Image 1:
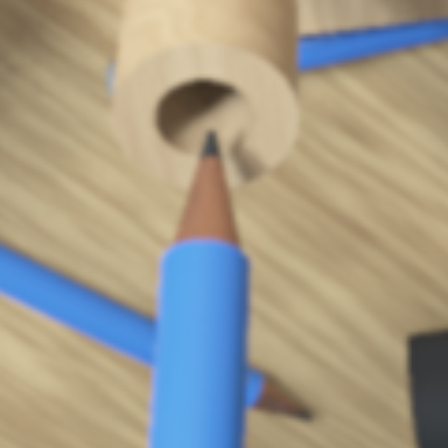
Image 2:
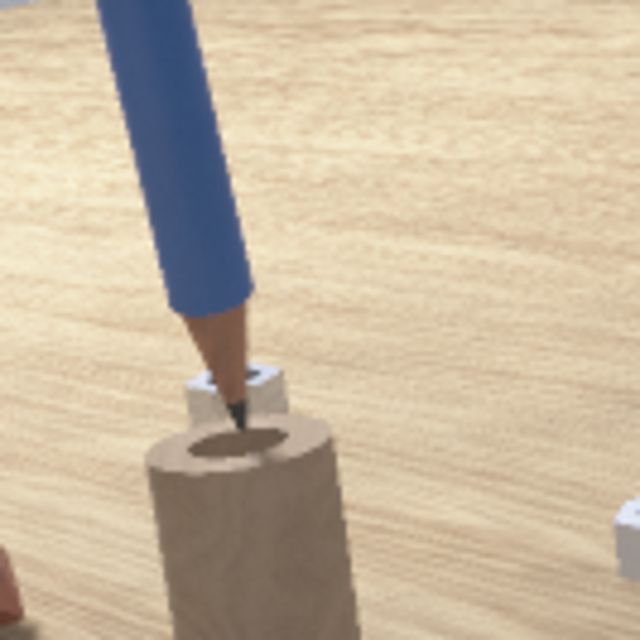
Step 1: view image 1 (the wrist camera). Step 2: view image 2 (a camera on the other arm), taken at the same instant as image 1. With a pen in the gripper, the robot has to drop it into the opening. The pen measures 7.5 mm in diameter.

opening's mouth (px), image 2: (238, 442)
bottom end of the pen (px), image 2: (242, 429)
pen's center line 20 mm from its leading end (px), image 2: (195, 226)
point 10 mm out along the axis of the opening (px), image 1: (200, 194)
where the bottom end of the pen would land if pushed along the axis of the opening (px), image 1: (212, 122)
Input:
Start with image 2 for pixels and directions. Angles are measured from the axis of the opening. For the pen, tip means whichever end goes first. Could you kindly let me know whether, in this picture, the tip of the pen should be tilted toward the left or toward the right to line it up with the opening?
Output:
The tip should be tilted toward the left.
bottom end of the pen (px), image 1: (211, 132)
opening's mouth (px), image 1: (204, 118)
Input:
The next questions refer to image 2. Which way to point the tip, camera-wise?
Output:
Toward the camera.
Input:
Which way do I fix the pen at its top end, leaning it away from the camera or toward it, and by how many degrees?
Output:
Away from the camera, 15°
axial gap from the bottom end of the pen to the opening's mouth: 1.3 mm
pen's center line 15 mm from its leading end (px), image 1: (205, 280)
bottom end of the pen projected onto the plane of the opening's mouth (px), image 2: (244, 443)
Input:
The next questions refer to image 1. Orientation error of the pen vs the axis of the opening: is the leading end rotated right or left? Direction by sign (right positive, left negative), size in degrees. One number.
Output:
-1
